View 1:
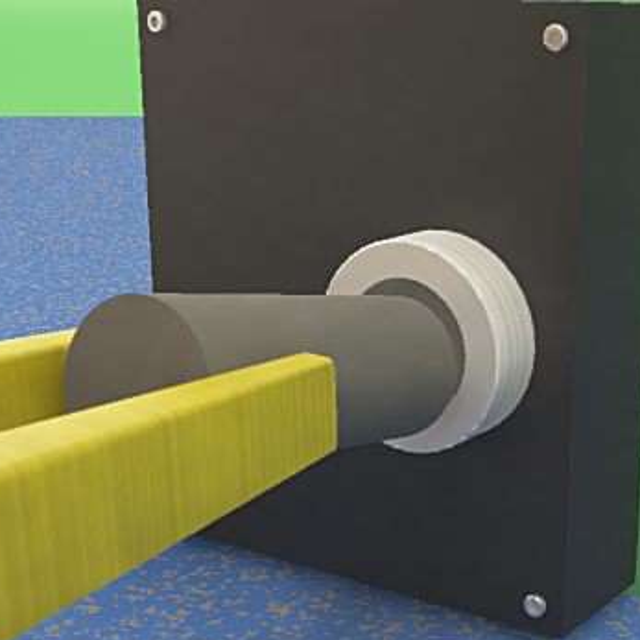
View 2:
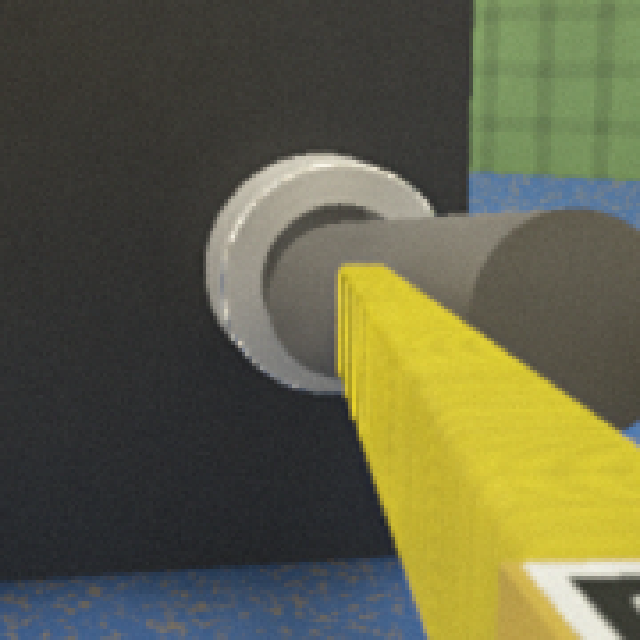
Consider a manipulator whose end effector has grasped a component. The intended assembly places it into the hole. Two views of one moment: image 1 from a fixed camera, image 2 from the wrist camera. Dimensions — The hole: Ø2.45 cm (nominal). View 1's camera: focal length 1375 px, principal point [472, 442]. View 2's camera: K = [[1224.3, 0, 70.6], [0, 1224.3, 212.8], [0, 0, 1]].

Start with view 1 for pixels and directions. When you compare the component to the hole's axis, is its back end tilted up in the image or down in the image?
Up

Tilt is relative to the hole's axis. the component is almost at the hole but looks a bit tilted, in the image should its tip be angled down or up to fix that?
its tip should be angled up.

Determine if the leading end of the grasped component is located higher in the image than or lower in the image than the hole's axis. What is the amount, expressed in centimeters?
Lower, 0.23 cm

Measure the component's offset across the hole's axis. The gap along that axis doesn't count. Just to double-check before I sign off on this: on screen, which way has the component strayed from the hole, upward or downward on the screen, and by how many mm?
Downward, 2.3 mm

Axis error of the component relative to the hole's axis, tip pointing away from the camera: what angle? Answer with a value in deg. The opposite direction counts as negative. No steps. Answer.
+8.1

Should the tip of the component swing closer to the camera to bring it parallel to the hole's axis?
Yes

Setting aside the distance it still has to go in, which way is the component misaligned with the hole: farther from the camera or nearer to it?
Farther

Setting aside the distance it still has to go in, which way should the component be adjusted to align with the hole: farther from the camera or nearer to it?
Nearer
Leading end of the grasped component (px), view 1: [393, 367]
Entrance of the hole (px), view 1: [405, 348]
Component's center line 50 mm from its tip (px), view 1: [209, 382]
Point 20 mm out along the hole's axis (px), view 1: [333, 373]
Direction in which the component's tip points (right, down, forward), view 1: [0.46, -0.09, 0.88]
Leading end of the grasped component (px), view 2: [342, 300]
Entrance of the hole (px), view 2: [337, 280]
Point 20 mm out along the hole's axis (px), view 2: [380, 309]
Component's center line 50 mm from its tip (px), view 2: [503, 317]
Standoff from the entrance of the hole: 0.33 cm
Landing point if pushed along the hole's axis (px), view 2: [336, 296]
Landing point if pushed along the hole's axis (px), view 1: [404, 363]
